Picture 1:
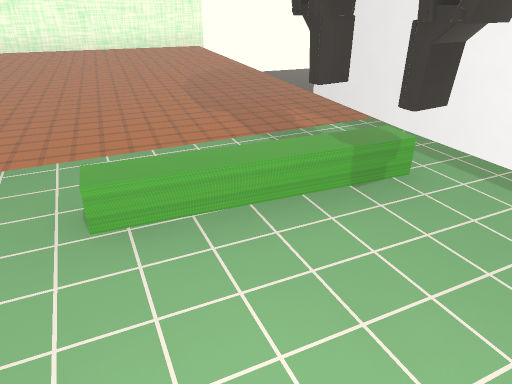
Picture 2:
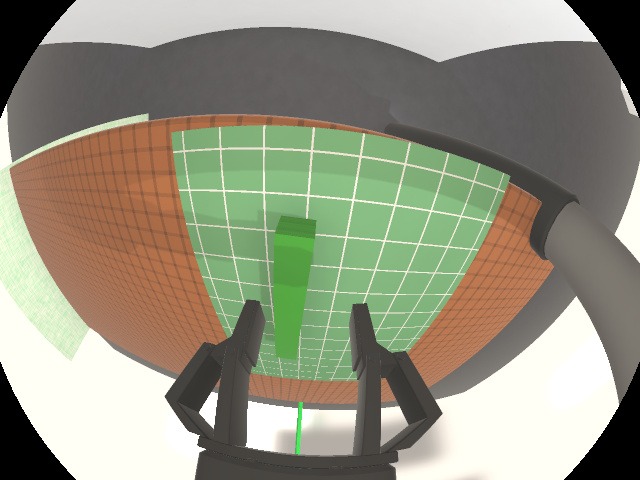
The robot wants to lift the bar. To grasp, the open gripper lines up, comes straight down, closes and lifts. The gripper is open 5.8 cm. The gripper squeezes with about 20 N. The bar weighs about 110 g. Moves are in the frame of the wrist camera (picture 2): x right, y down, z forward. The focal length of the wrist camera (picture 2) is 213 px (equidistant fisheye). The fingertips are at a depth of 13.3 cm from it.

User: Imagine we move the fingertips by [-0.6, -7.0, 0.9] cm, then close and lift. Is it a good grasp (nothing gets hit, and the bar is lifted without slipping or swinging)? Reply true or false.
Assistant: false

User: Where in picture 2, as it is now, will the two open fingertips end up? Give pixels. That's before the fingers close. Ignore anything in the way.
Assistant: [256, 207] and [340, 207]

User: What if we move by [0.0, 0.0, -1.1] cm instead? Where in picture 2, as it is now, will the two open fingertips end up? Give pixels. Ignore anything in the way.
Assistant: [258, 316] and [353, 320]

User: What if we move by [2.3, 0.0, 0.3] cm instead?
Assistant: [297, 311] and [383, 311]

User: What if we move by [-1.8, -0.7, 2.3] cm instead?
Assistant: [248, 291] and [322, 295]
